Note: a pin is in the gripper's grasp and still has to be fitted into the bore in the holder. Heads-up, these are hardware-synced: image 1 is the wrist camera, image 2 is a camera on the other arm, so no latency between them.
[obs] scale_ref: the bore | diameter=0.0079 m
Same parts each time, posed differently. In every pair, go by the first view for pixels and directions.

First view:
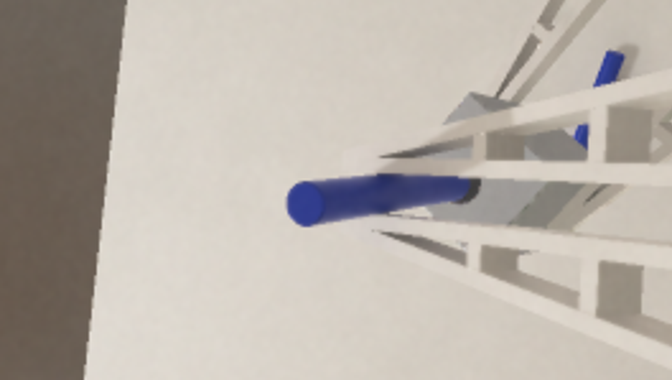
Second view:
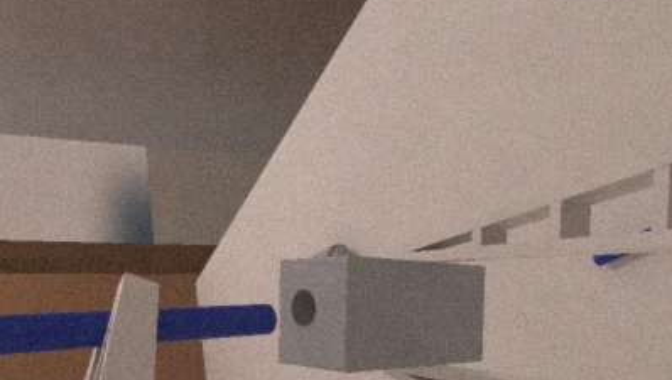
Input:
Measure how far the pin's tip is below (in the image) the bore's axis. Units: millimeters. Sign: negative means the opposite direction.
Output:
0
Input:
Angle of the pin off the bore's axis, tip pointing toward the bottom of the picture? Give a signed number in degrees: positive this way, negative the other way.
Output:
-4
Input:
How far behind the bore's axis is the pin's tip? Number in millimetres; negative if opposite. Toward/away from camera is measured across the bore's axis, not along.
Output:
-3
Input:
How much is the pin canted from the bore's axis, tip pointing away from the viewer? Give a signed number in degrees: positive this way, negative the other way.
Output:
0

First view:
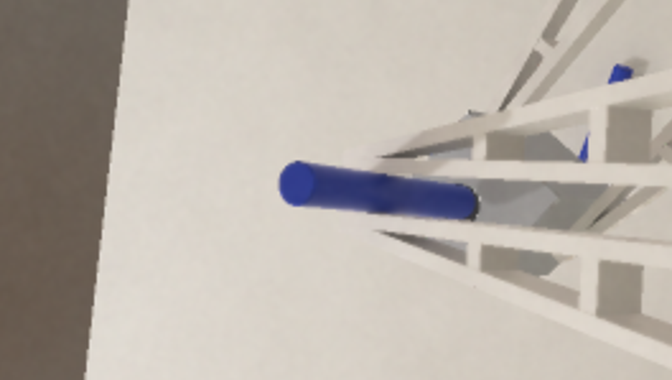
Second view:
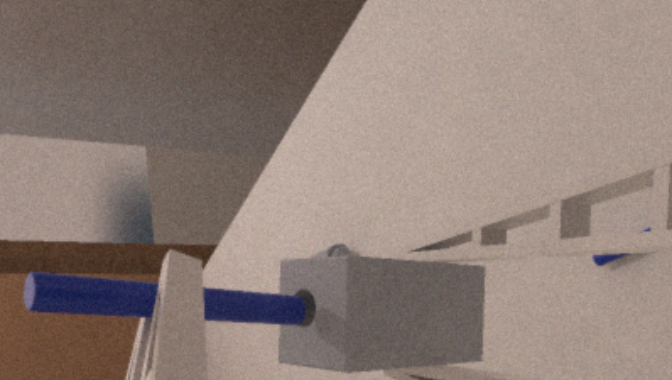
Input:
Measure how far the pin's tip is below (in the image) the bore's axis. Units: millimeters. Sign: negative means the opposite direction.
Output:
-1
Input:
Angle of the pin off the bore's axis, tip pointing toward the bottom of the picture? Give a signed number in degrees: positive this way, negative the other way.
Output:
2
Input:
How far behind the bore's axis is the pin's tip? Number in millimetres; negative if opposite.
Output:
-1
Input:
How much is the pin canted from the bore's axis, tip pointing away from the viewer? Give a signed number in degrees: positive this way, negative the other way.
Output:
-2
